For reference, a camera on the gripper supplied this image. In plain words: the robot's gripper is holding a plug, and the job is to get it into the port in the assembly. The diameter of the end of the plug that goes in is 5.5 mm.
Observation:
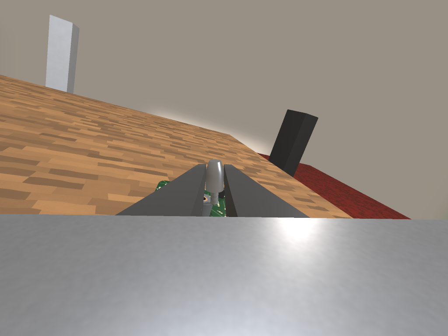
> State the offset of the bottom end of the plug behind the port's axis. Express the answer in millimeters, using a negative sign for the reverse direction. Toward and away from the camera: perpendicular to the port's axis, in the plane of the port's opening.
-8.2

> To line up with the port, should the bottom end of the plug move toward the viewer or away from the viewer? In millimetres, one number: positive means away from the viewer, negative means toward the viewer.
+8.2

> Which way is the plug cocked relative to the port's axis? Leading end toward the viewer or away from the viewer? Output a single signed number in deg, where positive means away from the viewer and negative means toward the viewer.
+2

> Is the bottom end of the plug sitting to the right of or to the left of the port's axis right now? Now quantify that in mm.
Right, 9.7 mm

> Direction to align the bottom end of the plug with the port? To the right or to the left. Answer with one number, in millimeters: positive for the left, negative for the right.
+9.7
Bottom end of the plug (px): [214, 203]
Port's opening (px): [201, 198]
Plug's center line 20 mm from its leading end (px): [214, 177]
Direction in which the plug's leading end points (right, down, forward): [-0.03, 0.95, 0.30]
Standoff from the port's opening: 2.5 mm
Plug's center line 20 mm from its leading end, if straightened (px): [222, 178]
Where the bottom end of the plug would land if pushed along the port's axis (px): [213, 206]
